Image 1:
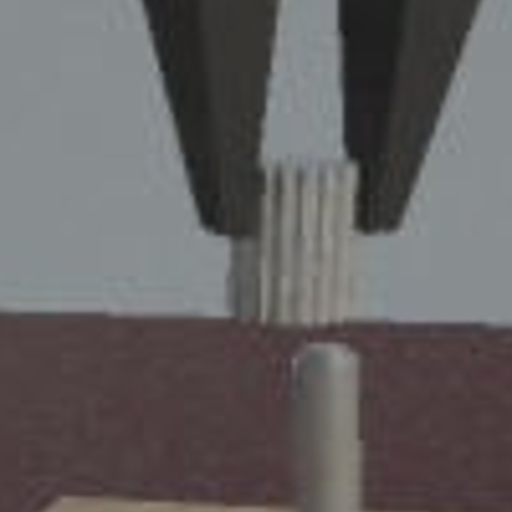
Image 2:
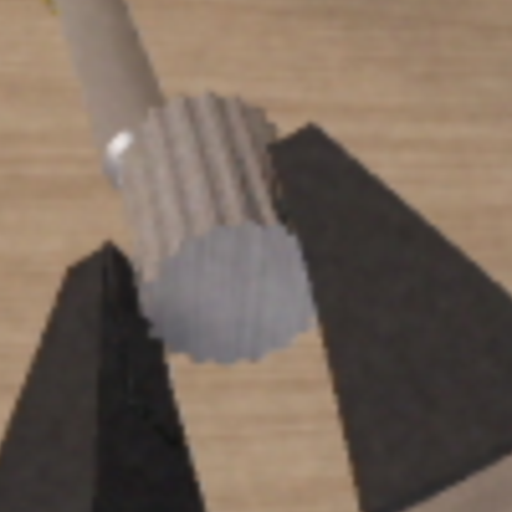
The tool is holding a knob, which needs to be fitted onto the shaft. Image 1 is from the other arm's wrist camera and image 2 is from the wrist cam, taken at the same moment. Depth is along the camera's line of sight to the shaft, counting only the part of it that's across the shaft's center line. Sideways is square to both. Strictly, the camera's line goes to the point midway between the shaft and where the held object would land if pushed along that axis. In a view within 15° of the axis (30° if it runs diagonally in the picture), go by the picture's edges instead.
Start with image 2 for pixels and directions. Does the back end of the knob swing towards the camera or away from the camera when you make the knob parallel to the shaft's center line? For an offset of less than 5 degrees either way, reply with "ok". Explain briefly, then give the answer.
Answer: If it were straight, the knob would be seen about 35° from end-on
It's seen about 36° from end-on
Its back end leans 36 - 35 = 1° away from the camera, so its leading end points towards the camera
Answer: ok
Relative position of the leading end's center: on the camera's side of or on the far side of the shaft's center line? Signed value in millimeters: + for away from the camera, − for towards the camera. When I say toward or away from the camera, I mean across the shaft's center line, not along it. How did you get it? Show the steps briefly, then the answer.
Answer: Image 2: leading end at (200, 162), shaft at (147, 170)
Image 1: leading end at (289, 314), shaft at (325, 347)
Let g be the gap along the axis, d the offset away from image 2's camera, and s the offset to the right in image 2
s ≈ 5.1 mm
In image 2 it looks 0.9 mm out along the axis: 0.56 g + 0.83 d - 0.03 s = 0.9
In image 1 it looks 4.4 mm out along the axis: 0.98 g + 0.21 d - 0.04 s = 4.4
Solving: g = 5.2 mm, d = -2.2 mm
Answer: -2.2
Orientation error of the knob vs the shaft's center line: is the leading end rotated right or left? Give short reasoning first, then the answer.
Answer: Leading end at (200, 162)
10 mm back along its center line: (217, 225)
If it were straight, that would be at (224, 221)
The difference has a component of 8.2 px left
At about 11.22 px/mm, that's 8.2 / 11.22 = 0.7 mm
Its back end leans asin(0.7 / 10) = 4° that way, so its leading end points right
Answer: Right
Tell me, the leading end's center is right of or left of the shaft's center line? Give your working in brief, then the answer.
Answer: Leading end at (200, 162), shaft at (147, 170)
Gap along the axis ≈ 5.2 mm
Pushed straight on, it lands at (189, 135)
Its miss has a component of 51.4 px right
Scale that way ≈ 10.08 px/mm
Offset = 51.4 / 10.08 = 5.1 mm
Answer: Right
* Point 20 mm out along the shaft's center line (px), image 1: (321, 196)
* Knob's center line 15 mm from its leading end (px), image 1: (294, 199)
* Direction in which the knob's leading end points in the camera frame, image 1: [-0.04, 0.98, 0.18]
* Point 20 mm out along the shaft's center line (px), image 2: (189, 292)
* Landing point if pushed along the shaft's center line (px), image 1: (290, 353)
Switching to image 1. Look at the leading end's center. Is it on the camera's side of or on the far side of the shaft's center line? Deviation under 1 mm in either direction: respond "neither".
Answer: Camera's side
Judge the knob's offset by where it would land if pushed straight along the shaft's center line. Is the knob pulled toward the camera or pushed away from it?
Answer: pulled
